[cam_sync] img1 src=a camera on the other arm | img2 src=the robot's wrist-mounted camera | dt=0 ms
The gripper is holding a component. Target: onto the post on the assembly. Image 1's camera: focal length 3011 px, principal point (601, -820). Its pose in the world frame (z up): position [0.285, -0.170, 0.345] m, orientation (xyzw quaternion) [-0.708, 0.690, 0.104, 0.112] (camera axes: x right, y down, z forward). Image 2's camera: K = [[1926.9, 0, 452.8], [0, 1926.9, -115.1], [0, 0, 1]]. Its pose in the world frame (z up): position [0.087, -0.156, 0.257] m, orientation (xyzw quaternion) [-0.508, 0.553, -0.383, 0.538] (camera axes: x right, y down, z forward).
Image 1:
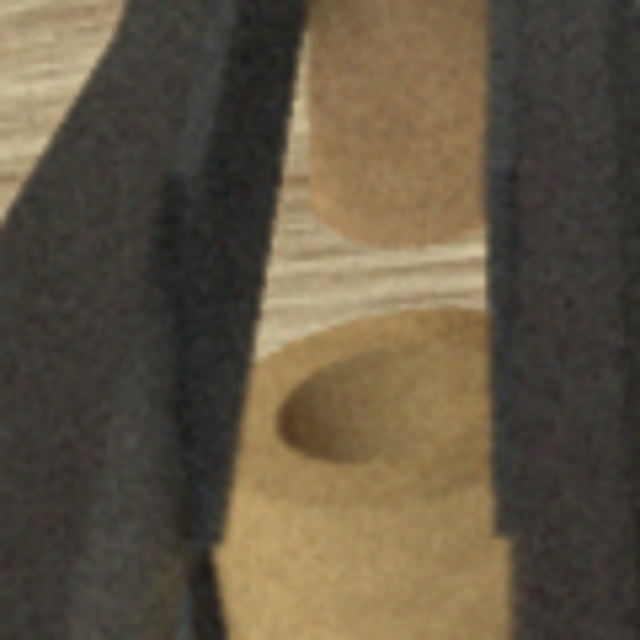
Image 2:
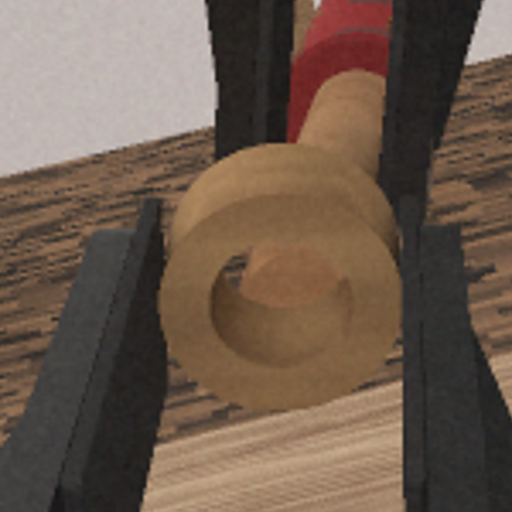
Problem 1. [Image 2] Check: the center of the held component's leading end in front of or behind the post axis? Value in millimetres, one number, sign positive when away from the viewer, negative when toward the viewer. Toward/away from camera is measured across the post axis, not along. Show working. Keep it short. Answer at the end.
Image 2: leading end at (284, 246), post at (296, 300)
Image 1: leading end at (387, 401), post at (409, 211)
Let g be the gap along the axis, d the offset away from image 2's camera, and s the offset to the right in image 2
s ≈ -2.3 mm
In image 2 it looks -3.5 mm out along the axis: 0.47 g + 0.88 d + 0.01 s = -3.5
In image 1 it looks 8.3 mm out along the axis: 0.91 g - 0.4 d - 0.07 s = 8.3
Solving: g = 5.8 mm, d = -7.1 mm
Final answer: -7.1
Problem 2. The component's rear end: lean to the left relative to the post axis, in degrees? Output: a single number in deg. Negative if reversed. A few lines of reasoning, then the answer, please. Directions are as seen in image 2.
Leading end at (284, 246)
10 mm back along its center line: (281, 311)
If it were straight, that would be at (262, 305)
The difference has a component of 19.4 px to the right
At about 13.82 px/mm, that's 19.4 / 13.82 = 1.4 mm
Its rear end leans asin(1.4 / 10) = 8° that way, so its leading end points to the left
Final answer: -8
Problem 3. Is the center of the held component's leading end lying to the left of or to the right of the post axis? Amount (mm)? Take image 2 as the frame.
left, 2.3 mm
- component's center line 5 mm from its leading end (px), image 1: (403, 501)
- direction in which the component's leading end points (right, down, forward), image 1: [-0.14, -0.98, -0.12]
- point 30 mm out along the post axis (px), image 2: (227, 506)
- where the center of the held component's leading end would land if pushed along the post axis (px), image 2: (296, 215)
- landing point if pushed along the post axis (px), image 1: (386, 280)
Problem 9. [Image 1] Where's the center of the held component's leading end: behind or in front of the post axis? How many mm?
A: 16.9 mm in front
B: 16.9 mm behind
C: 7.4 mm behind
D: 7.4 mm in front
D
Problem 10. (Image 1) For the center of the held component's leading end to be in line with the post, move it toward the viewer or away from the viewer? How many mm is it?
away, 7.4 mm
